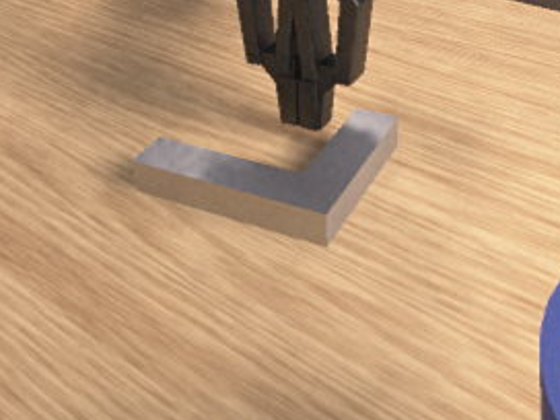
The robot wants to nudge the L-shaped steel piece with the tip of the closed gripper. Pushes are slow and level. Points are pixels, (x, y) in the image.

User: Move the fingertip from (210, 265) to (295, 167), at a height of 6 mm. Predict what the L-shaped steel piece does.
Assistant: It slides along with almost no turn.
